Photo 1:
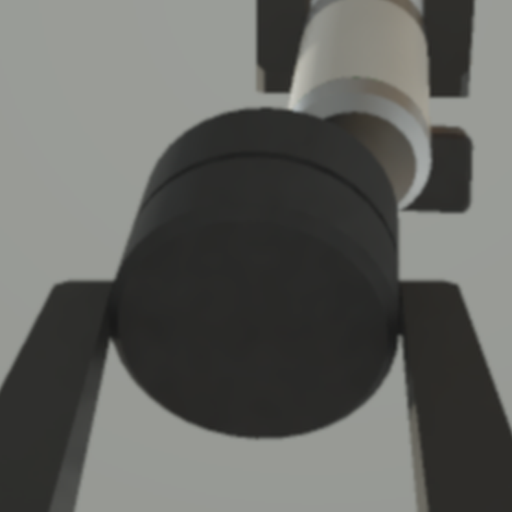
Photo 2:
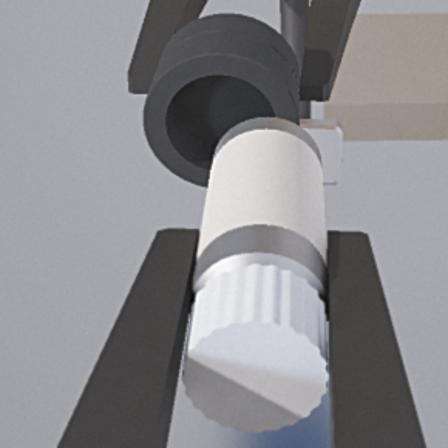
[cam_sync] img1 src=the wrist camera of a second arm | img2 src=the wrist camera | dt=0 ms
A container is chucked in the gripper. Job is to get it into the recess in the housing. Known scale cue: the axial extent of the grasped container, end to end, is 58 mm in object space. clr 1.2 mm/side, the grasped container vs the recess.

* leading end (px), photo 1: (355, 165)
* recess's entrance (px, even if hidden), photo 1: (270, 217)
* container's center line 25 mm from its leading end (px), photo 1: (361, 86)
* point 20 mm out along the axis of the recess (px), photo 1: (282, 142)
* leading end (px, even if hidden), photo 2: (267, 159)
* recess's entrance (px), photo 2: (220, 124)
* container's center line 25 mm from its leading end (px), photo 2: (263, 234)
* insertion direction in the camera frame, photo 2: [0.00, -0.40, 0.92]
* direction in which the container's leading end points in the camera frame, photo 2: [-0.01, -0.39, 0.92]
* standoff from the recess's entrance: 15 mm
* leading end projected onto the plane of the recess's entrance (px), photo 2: (270, 123)
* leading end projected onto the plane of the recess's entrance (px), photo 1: (352, 223)
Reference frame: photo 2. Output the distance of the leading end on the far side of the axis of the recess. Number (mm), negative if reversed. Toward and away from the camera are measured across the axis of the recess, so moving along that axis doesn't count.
-2
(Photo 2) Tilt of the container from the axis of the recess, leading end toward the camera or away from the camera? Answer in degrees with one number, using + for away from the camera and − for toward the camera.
0.5
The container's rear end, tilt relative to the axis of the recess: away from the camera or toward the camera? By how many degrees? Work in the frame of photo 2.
0.5° toward
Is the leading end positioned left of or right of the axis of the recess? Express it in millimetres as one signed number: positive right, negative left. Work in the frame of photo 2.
11
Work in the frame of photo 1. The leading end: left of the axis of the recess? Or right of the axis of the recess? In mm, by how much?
11 mm right
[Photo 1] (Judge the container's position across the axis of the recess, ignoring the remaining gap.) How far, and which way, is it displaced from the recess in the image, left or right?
11 mm right
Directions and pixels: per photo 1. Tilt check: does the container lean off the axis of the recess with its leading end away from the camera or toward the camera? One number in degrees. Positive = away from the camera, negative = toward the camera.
-0.4
